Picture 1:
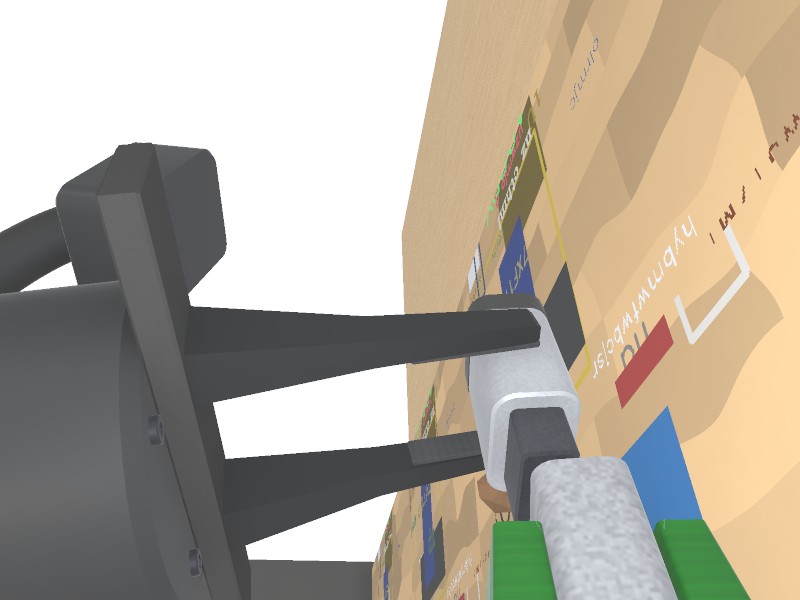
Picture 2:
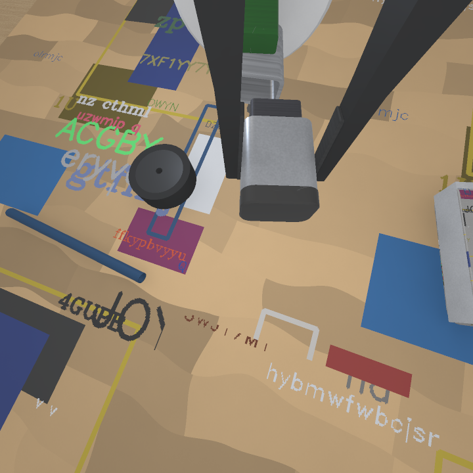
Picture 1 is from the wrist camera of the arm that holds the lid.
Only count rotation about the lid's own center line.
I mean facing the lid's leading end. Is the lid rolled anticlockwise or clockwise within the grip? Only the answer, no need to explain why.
clockwise
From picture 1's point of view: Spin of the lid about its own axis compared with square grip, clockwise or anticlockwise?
anticlockwise
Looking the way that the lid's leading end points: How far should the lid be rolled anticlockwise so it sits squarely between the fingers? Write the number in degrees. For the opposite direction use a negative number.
-5
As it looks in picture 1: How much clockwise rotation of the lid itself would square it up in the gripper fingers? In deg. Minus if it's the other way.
5
